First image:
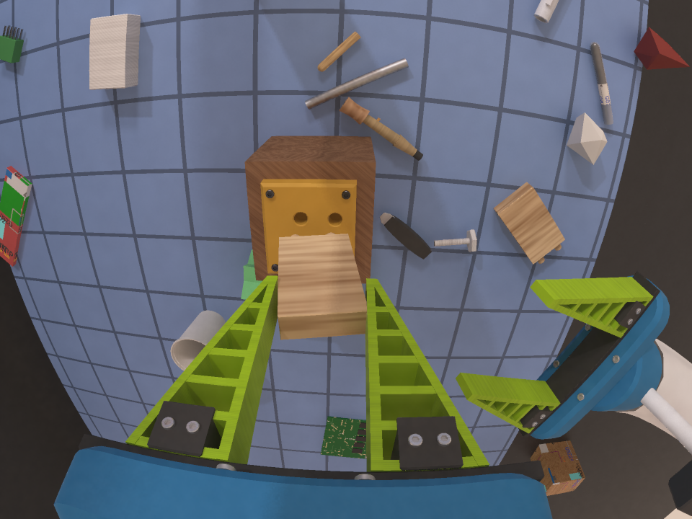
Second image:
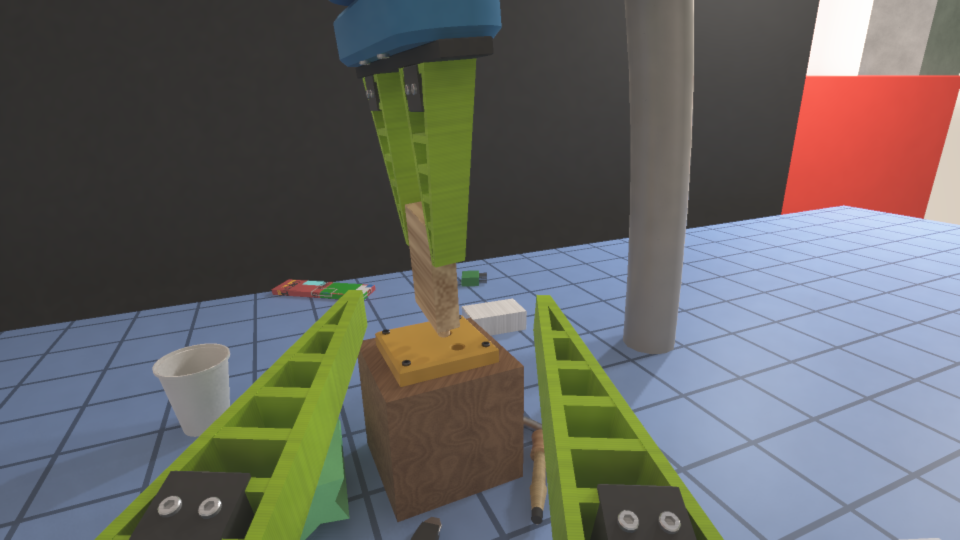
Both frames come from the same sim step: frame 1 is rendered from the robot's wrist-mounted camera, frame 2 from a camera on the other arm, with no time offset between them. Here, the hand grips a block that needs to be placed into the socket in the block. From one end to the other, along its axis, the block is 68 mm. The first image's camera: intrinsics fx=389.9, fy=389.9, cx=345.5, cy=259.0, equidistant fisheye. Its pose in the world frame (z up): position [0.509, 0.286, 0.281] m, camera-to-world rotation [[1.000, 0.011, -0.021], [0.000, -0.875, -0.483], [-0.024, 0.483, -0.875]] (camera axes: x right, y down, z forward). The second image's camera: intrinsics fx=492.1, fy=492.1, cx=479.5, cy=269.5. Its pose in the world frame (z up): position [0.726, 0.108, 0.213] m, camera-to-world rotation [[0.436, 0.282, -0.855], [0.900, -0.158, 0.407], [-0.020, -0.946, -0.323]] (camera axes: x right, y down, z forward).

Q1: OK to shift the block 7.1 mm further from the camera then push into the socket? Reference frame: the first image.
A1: Not yet. That move goes the wrong way. Tilt the block's tail end 10° to the left and 3° nearer to the camera, pivoting on its tip. Shift the block 7.1 mm nearer to the camera. Then push it straight in.
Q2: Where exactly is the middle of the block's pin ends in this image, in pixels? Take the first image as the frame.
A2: (313, 238)
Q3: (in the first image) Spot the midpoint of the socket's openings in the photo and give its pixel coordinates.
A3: (317, 219)
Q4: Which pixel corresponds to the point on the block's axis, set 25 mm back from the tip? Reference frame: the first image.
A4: (316, 264)
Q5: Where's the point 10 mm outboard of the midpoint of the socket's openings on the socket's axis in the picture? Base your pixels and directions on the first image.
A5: (316, 226)
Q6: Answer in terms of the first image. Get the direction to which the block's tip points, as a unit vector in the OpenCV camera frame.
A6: [-0.13, -0.55, 0.82]
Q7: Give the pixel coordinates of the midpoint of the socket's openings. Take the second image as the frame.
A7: (451, 339)
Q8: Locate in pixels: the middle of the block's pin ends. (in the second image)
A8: (437, 325)
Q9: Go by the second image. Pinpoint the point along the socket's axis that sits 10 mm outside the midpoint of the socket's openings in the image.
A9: (450, 323)
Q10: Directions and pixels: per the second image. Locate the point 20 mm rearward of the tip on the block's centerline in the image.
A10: (435, 295)
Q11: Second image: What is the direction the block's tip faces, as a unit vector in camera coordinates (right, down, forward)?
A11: [0.03, 0.87, 0.48]
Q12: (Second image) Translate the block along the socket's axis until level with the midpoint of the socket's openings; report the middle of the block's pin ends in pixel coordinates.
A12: (438, 340)
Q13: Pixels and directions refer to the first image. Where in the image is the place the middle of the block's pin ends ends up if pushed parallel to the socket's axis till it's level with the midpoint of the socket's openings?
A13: (314, 230)
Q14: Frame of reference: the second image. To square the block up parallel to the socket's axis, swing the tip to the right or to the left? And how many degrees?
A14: 1° left
